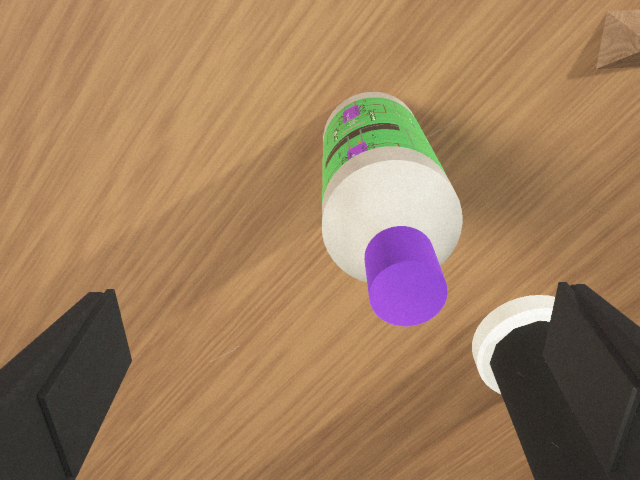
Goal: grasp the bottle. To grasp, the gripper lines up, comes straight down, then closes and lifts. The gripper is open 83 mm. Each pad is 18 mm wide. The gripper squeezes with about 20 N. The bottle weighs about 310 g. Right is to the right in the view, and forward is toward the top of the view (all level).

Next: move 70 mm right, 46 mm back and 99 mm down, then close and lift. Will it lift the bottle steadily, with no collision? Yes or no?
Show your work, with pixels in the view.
Open fingertips: (401, 268) and (610, 264)
Their height above the table: 156 mm
Way in: a finger hits the bottle at (406, 283).
Answer: No

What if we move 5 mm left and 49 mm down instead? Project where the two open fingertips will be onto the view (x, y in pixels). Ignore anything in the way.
(163, 217) and (463, 211)
